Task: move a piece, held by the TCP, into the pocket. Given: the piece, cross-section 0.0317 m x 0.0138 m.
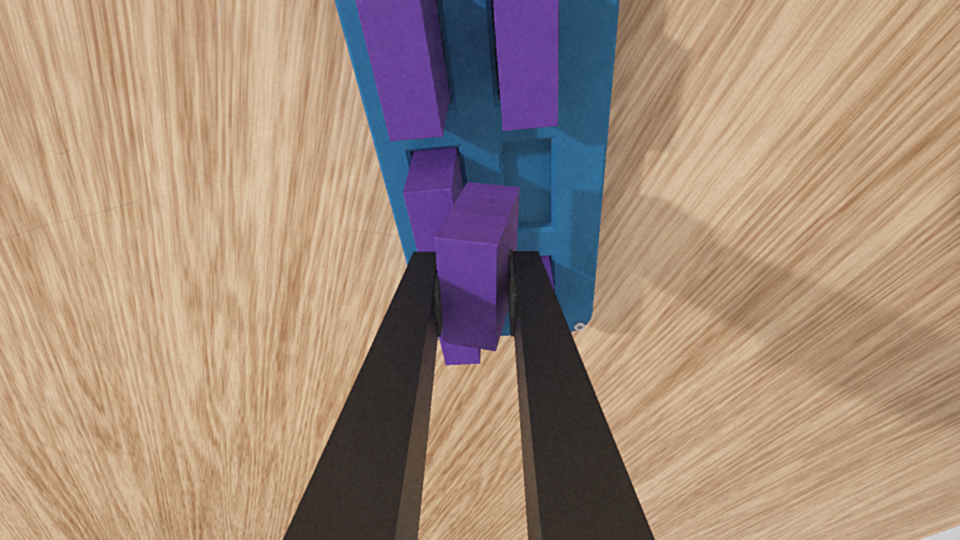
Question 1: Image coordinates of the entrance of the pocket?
(528, 189)

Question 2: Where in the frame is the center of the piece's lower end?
(492, 236)

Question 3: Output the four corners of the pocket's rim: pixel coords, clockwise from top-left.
(501, 144), (551, 140), (551, 228), (508, 231)

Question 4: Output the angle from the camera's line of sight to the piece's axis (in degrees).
34

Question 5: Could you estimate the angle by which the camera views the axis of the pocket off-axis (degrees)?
31

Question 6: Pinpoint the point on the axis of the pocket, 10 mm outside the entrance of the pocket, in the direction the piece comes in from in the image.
(530, 206)

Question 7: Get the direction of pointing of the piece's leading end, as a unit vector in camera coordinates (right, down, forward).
[0.23, -0.58, 0.78]

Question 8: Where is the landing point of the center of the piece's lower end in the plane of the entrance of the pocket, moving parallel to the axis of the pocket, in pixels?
(492, 181)

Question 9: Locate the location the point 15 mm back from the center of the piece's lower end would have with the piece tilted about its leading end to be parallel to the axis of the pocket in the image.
(493, 271)

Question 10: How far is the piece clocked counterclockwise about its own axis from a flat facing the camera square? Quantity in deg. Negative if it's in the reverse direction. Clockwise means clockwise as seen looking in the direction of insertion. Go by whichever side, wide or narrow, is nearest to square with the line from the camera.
18

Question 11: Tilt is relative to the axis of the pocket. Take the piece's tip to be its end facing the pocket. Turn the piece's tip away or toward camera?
toward

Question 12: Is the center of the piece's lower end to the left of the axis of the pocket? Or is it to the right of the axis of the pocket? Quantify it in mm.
11.7 mm left

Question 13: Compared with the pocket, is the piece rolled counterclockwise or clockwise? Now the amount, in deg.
5° clockwise

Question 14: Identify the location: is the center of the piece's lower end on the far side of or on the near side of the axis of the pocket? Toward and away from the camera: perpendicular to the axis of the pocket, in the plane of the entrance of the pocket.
Near side

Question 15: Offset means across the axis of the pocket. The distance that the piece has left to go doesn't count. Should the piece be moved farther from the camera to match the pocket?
Yes

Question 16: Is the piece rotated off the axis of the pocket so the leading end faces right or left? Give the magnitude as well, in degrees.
12° right

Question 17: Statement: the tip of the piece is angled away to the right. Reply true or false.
true
